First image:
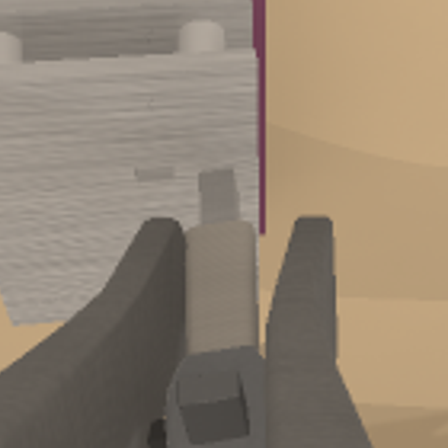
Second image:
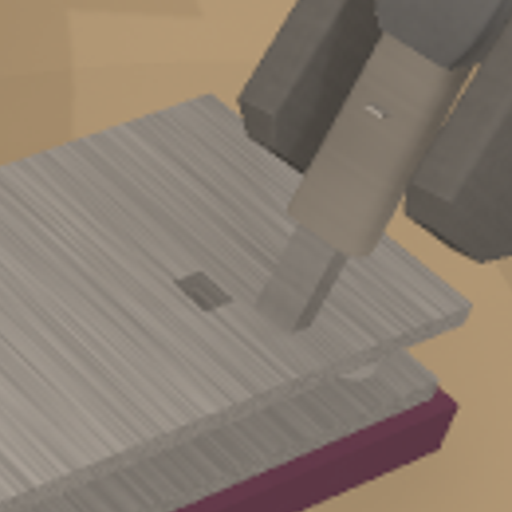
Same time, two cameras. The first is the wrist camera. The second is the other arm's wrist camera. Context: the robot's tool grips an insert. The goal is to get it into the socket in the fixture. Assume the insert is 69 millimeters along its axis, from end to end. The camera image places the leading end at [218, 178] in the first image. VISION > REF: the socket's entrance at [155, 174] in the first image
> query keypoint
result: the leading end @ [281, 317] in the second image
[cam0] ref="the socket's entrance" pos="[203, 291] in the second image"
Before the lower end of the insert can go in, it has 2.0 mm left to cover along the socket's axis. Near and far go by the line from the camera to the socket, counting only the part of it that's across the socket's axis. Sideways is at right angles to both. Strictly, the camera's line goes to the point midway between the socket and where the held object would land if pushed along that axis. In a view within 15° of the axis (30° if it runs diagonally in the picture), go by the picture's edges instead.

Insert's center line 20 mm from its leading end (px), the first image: [222, 321]
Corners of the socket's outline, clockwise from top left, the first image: [135, 168], [173, 165], [175, 180], [137, 183]
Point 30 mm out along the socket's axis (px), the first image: [161, 439]
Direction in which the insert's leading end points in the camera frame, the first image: [-0.16, -0.62, 0.77]
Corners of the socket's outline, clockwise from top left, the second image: [171, 281], [200, 270], [234, 300], [205, 312]
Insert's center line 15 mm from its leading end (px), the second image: [366, 162]
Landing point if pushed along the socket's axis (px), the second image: [274, 336]
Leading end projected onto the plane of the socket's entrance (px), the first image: [217, 162]
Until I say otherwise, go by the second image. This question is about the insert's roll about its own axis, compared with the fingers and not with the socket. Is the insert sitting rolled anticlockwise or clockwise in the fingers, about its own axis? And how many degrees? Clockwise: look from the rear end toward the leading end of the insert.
Unclear from this view: somewhere between 13° clockwise and 16° anticlockwise. A closer look or another angle would help.
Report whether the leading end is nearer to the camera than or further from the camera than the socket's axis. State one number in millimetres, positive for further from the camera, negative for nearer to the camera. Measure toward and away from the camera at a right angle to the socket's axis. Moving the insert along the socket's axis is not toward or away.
-2.7
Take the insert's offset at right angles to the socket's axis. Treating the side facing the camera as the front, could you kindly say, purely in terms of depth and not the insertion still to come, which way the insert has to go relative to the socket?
Toward the back
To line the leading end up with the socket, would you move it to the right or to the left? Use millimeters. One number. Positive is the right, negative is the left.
-6.4
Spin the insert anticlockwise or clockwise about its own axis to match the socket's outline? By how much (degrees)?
Hard to tell from this view: somewhere between 27° clockwise and 3° anticlockwise. A closer look or another angle would help.
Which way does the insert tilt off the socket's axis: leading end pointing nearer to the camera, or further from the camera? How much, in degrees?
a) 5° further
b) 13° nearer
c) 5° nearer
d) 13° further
b
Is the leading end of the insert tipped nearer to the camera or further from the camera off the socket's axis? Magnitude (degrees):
13° nearer
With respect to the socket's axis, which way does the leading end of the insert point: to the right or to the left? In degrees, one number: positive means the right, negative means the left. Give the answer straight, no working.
-8
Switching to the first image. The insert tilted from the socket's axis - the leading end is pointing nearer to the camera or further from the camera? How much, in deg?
15° further
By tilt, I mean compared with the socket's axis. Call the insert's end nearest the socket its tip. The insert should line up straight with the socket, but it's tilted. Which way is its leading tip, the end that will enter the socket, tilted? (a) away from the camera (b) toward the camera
a
